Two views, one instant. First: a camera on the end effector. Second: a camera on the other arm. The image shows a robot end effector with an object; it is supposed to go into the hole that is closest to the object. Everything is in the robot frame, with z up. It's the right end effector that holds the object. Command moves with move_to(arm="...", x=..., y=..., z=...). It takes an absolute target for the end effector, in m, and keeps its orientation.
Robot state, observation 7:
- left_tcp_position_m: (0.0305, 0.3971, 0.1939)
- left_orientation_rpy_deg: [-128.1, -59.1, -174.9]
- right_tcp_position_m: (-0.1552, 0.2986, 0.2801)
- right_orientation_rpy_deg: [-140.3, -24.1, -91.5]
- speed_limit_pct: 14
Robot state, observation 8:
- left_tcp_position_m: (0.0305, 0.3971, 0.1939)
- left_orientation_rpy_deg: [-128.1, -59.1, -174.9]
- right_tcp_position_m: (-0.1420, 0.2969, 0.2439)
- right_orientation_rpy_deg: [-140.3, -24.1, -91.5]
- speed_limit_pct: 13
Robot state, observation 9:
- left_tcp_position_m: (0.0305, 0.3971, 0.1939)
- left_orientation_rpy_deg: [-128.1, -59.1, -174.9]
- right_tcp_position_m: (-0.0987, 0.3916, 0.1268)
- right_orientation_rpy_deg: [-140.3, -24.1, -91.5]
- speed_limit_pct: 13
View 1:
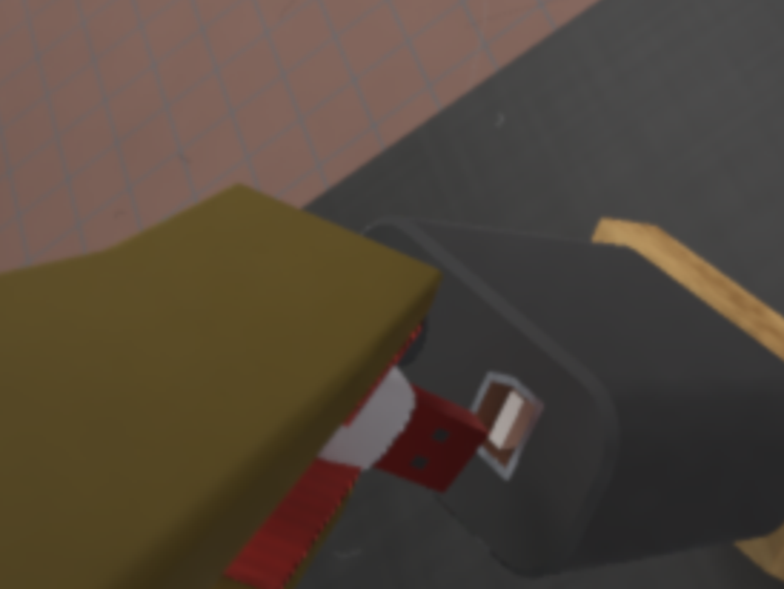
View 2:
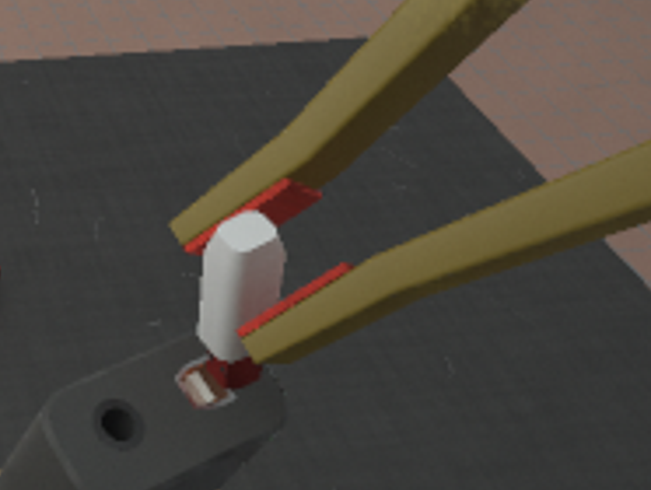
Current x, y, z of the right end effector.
(-0.0987, 0.3916, 0.1268)
